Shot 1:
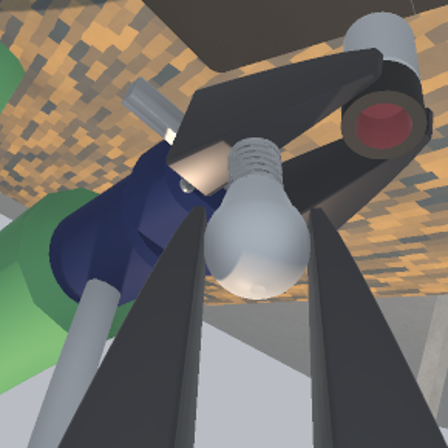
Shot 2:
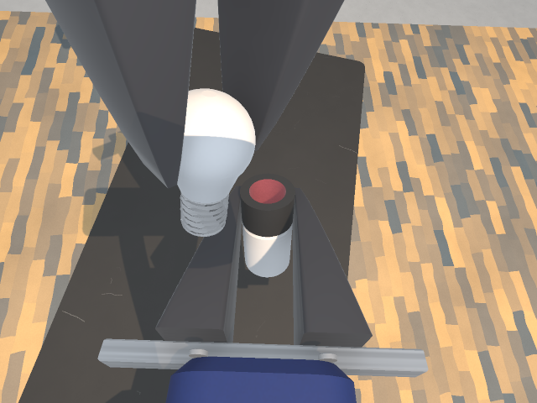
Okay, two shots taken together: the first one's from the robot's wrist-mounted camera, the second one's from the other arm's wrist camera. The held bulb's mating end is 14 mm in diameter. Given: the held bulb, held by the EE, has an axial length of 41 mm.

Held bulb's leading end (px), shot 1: [254, 156]
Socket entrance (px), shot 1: [383, 126]
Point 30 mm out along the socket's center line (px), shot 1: [387, 205]
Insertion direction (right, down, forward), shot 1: [0.14, -0.69, 0.71]
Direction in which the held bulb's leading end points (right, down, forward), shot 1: [0.01, -0.75, 0.66]
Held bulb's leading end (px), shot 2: [203, 221]
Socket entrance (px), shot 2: [267, 190]
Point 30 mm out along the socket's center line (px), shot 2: [267, 122]
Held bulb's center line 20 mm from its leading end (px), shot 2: [206, 169]
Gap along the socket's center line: 11 mm
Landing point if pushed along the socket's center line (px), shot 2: [208, 242]
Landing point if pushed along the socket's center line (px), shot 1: [259, 131]
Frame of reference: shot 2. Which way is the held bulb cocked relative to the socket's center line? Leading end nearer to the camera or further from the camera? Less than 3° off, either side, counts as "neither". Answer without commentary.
neither
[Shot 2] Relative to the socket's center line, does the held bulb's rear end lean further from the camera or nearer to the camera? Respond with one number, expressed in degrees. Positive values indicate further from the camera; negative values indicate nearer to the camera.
1.0
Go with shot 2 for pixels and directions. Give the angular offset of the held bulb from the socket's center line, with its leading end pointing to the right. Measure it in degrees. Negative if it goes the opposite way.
-9.2
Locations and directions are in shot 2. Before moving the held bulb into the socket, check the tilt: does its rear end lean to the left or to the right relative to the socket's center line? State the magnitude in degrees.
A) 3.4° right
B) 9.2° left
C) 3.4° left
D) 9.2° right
D
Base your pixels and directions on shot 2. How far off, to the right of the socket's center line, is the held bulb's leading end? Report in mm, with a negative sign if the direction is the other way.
-23
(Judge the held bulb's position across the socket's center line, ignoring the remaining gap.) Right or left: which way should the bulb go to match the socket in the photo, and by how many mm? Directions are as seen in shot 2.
Right, 23 mm
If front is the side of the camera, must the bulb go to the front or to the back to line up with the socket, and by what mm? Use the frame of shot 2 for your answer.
To the back, 23 mm.
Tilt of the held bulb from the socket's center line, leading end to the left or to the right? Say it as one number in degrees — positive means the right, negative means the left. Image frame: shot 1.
-7.7
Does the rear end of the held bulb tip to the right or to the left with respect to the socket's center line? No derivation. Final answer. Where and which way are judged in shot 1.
Right
